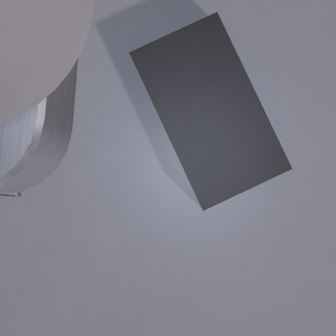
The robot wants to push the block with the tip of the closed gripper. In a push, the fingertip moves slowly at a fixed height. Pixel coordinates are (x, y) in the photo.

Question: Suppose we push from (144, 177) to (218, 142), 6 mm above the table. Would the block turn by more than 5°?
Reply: Yes.
